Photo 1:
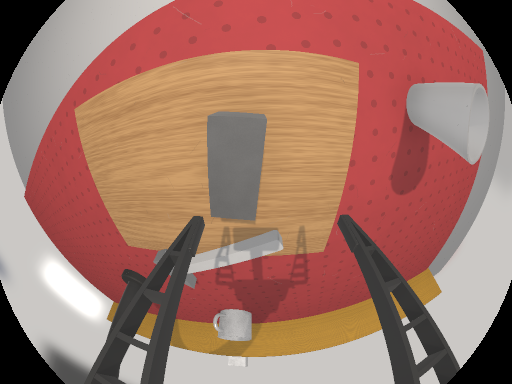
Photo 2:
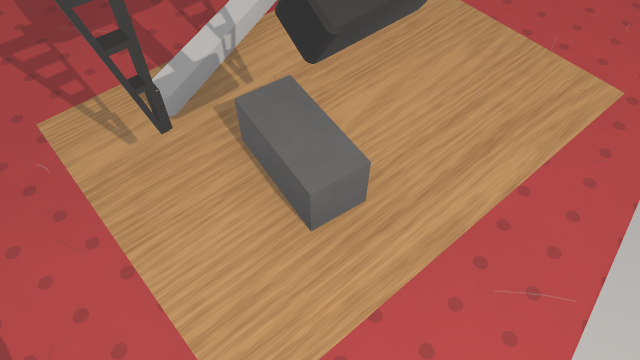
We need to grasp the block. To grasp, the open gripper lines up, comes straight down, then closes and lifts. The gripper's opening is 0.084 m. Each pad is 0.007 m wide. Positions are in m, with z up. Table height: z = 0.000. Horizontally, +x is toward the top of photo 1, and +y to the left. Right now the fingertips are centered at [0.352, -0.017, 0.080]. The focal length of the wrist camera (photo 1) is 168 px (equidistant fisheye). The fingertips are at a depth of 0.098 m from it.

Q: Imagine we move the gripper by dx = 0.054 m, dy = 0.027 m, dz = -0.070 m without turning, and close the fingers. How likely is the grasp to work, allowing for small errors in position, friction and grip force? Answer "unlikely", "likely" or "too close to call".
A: likely

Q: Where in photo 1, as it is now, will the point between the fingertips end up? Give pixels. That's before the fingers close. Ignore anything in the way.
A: [235, 113]

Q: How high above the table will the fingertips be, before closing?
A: 0.010 m

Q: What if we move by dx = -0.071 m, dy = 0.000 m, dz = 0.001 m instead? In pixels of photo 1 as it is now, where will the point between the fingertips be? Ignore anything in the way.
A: [267, 280]

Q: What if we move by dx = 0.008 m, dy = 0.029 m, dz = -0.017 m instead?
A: [227, 193]

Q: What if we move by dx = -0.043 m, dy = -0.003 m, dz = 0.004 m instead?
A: [273, 266]

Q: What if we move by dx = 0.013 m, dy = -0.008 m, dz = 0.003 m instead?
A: [290, 206]

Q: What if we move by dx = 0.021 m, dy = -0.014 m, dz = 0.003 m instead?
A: [302, 193]

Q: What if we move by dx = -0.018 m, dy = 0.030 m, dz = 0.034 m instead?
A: [219, 287]

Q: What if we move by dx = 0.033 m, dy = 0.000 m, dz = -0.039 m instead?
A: [271, 147]
